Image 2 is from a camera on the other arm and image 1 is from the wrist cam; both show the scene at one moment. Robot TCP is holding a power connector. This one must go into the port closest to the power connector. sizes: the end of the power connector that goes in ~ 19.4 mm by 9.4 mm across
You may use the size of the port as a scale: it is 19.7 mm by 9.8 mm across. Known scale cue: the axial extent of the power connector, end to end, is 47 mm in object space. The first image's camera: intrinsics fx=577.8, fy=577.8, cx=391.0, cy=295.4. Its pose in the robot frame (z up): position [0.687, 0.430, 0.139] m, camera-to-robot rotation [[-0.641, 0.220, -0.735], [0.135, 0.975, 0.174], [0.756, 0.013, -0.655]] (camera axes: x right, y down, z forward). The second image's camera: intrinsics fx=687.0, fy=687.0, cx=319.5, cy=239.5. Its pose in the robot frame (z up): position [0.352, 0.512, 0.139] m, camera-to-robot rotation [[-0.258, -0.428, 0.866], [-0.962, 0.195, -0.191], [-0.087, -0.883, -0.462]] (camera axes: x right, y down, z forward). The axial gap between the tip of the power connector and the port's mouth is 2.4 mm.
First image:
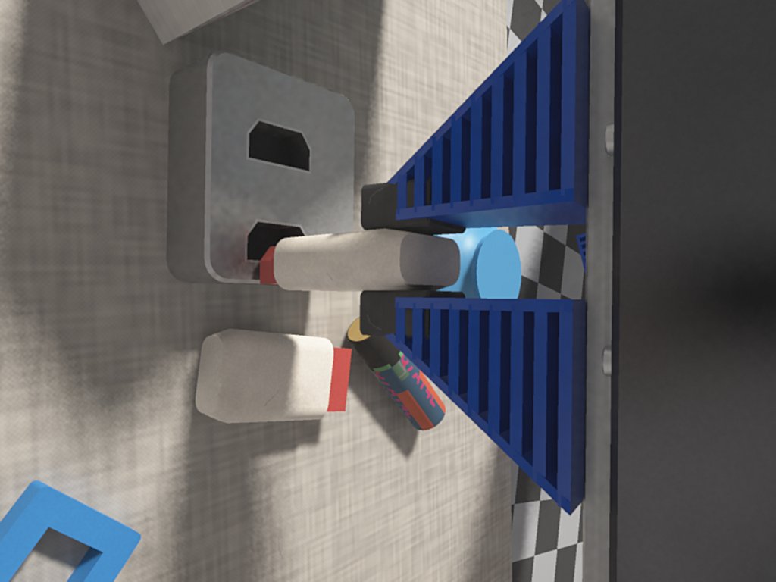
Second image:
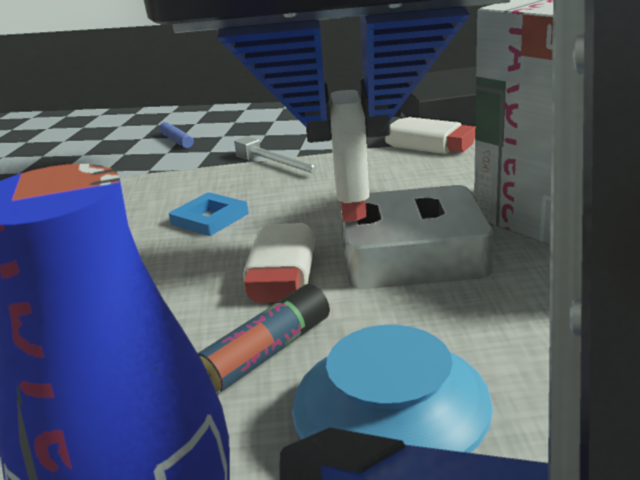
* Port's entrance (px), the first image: [279, 243]
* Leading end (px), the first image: [290, 266]
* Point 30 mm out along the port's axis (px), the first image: [362, 236]
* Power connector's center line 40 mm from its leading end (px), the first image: [407, 261]
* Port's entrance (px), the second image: [367, 213]
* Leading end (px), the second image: [353, 211]
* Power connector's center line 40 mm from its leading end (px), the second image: [346, 114]
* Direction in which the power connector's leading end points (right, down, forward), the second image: [0.08, 0.89, 0.44]
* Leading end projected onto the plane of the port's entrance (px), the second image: [353, 216]
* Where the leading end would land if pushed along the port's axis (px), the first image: [284, 266]
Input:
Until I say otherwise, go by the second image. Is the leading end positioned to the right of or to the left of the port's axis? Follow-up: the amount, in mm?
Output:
Left, 6.0 mm
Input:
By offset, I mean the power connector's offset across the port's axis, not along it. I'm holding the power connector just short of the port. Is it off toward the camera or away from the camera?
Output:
It's off toward the camera.
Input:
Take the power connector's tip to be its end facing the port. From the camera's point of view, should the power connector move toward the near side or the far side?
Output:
Toward the far side.
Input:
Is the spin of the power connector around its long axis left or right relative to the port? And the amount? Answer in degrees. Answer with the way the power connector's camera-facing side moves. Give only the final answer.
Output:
0°
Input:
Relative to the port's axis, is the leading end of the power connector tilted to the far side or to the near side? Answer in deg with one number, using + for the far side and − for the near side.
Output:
-1
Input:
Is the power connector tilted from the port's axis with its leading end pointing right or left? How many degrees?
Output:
0°
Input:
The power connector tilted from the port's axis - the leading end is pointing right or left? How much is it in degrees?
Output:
0°
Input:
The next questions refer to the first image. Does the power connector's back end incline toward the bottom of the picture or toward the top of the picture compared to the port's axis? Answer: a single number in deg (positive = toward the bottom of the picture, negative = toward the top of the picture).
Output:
0
